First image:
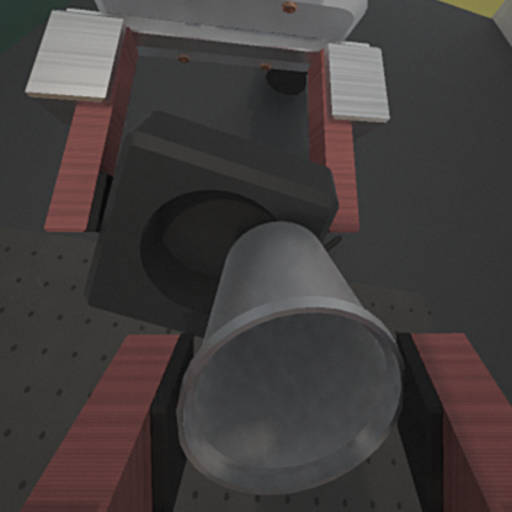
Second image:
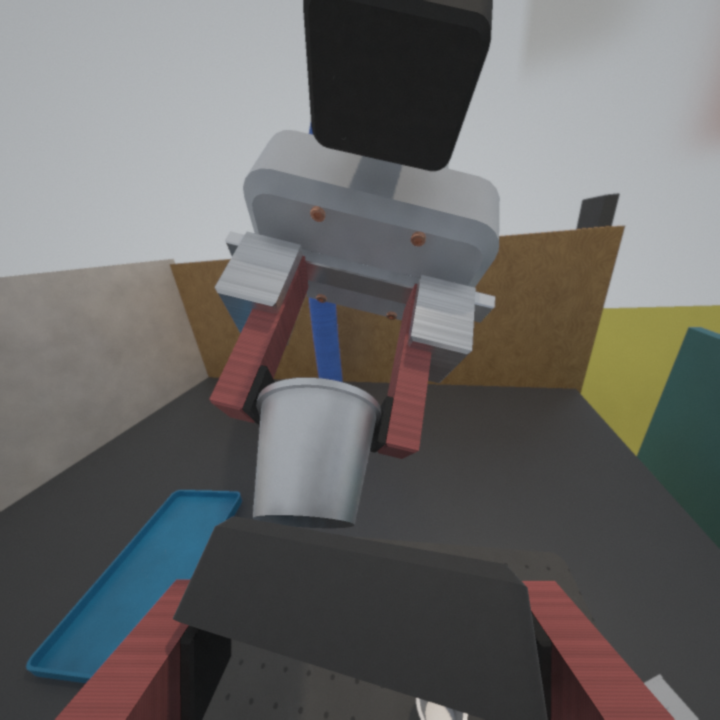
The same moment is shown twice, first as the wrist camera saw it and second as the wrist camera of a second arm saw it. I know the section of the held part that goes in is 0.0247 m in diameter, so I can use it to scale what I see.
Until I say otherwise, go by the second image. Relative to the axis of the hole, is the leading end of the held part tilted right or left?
Right
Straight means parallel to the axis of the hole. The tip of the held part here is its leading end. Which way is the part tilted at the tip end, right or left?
Right
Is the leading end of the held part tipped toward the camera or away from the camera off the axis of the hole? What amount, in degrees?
4° away
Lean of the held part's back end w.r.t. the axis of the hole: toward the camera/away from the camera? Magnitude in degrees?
4° toward
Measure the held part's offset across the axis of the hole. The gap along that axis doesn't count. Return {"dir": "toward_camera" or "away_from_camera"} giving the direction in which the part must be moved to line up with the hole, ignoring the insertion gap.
{"dir": "away_from_camera"}
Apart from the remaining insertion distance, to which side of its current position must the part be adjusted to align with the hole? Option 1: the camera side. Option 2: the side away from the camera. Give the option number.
2
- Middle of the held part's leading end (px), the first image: [275, 266]
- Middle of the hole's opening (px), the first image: [215, 255]
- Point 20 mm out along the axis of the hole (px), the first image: [194, 332]
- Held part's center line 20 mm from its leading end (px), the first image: [287, 344]
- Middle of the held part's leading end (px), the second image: [304, 522]
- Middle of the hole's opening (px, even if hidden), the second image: [363, 556]
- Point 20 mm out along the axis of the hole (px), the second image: [376, 473]
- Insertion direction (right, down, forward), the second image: [-0.18, 0.75, -0.63]
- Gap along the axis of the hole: 4.0 mm
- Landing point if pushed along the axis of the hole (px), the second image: [299, 540]
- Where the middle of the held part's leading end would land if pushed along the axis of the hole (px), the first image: [276, 254]
